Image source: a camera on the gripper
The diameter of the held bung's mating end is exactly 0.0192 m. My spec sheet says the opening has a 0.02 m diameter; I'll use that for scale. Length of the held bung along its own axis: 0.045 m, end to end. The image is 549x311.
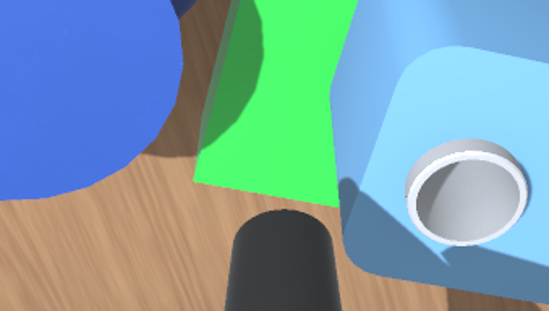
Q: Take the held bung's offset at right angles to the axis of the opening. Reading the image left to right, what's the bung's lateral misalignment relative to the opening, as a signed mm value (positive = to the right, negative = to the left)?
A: -34.3 mm
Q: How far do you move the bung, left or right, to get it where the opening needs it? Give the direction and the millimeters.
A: 34.3 mm right
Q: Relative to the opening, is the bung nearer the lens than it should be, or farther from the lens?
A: Nearer
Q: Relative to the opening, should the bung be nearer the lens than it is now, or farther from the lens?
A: Farther
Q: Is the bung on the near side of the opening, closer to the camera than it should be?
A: Yes
